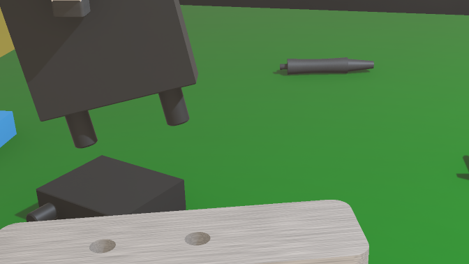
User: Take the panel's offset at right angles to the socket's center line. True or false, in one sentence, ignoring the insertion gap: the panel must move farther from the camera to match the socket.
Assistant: False, it must not move farther from the camera.

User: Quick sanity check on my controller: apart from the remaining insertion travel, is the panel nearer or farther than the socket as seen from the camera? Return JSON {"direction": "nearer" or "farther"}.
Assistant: {"direction": "farther"}

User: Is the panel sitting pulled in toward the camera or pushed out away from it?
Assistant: Pushed out away from the camera, 15 mm.

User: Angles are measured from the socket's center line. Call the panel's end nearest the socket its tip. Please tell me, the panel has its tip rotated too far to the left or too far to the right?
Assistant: Too far to the right.

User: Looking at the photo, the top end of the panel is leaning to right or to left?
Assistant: left

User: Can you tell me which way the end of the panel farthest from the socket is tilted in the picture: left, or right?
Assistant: Left

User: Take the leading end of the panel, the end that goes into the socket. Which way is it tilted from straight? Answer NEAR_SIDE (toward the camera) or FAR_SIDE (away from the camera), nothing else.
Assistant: NEAR_SIDE

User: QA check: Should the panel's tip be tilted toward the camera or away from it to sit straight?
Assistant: The tip should be tilted 9.6° away from the camera.

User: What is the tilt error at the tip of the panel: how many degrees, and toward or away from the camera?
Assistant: 9.6° toward the camera

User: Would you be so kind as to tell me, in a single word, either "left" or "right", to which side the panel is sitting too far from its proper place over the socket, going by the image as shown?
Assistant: left

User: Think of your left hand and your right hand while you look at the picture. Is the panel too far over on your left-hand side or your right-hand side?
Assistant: It's too far over on the left-hand side.
